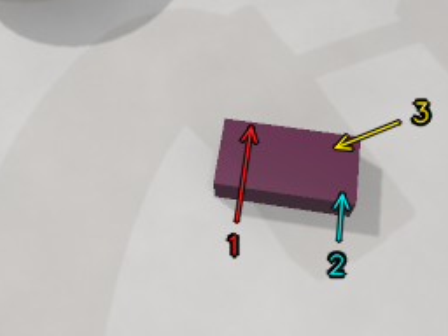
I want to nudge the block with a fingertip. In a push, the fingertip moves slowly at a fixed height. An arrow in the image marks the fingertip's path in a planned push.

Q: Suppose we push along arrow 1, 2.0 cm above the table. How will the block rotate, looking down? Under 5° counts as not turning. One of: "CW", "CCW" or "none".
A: CW
